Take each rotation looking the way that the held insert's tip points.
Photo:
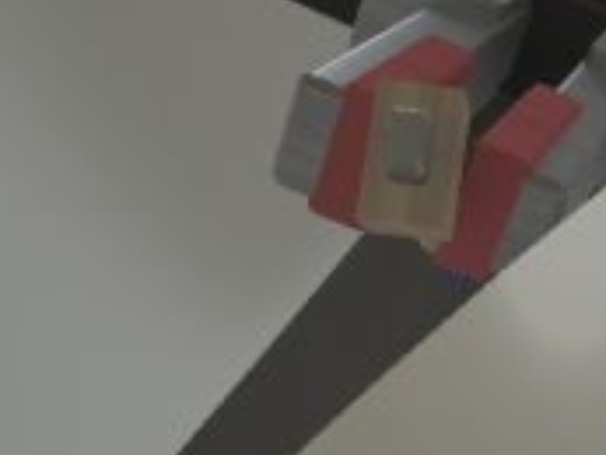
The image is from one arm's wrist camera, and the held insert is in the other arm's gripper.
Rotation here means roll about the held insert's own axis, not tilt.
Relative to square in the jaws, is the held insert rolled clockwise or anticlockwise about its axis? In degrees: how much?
18° clockwise
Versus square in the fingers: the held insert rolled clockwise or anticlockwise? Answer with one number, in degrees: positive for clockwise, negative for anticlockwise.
18
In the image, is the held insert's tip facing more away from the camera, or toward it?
toward
